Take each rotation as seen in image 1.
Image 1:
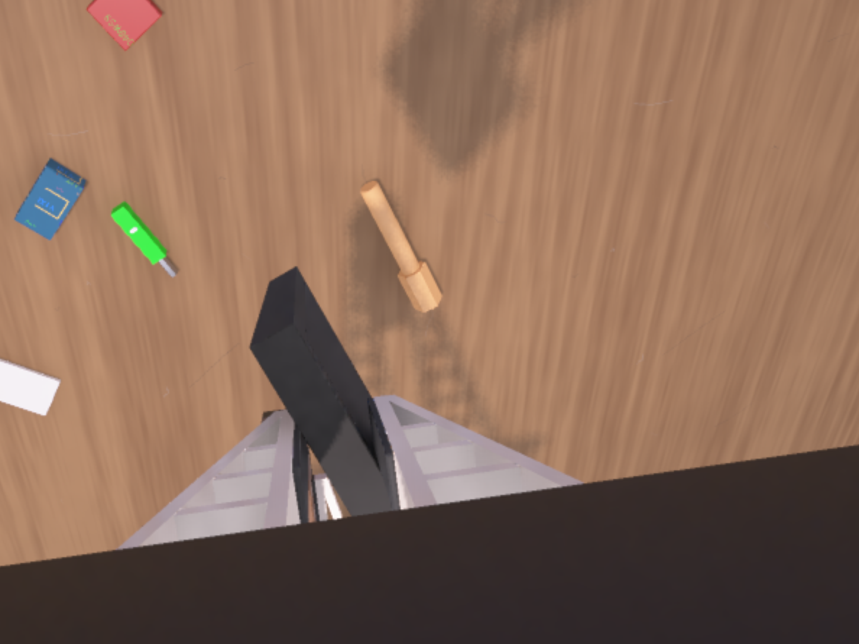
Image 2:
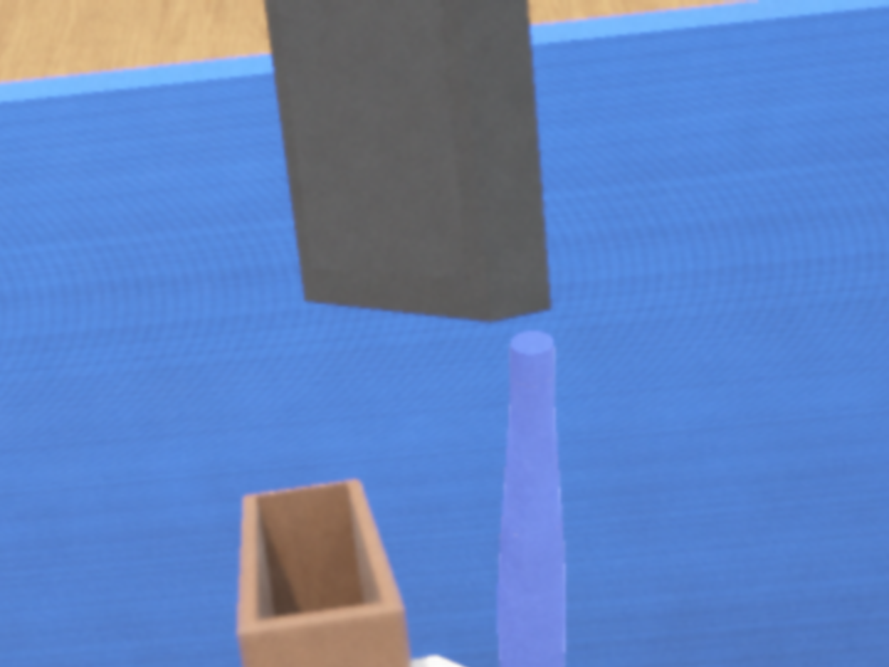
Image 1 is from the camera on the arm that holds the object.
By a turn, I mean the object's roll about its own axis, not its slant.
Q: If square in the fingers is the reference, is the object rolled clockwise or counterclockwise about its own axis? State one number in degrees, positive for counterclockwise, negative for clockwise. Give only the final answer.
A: 22
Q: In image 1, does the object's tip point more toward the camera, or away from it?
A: Away
